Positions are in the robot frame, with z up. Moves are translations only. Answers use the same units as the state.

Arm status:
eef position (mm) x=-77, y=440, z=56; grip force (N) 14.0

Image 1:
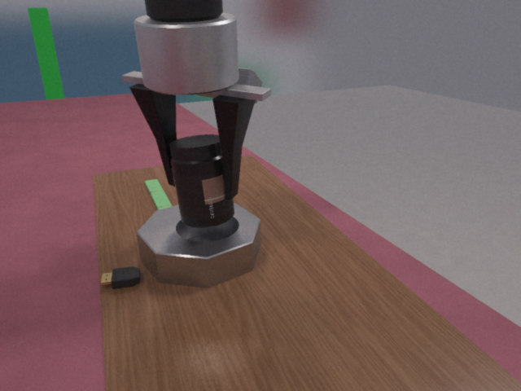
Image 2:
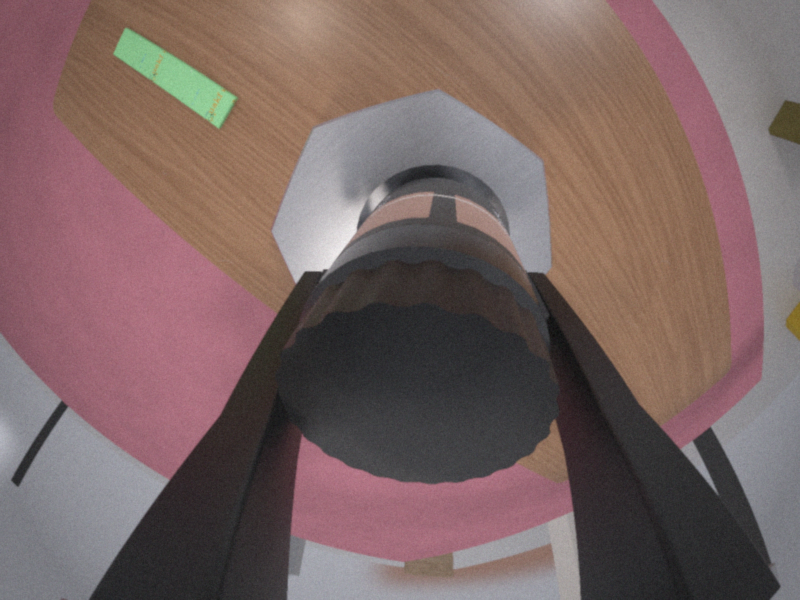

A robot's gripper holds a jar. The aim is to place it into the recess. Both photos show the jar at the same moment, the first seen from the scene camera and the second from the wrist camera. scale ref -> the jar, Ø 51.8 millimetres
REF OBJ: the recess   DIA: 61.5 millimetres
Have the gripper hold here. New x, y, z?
x=-77, y=440, z=56
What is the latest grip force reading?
14.0 N
